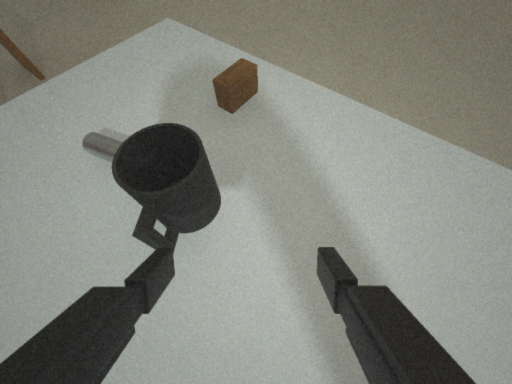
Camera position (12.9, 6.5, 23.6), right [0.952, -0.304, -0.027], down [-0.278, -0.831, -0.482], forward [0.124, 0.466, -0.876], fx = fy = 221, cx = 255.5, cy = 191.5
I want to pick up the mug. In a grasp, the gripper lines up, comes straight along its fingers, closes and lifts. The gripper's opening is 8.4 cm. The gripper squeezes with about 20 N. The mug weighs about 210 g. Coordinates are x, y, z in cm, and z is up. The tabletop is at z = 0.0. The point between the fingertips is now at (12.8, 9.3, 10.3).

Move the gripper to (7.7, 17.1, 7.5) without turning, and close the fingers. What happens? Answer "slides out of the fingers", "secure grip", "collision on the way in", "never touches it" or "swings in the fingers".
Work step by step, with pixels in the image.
Open fingertips: (113, 197) and (213, 195)
Their height above the table: 7.5 cm
Way in: clear.
The fingers overlap it by 1.6 cm from their tips.
Width at the pads: 5.2 cm
Once gripped, the pads press on it head-on.
Weight: about 210 g
Center of mass: (177, 191)
The pads can hold that.
Answer: secure grip

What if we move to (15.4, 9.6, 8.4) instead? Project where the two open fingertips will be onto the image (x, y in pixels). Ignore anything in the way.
(221, 251) and (345, 250)

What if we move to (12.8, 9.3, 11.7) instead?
(165, 256) and (322, 255)
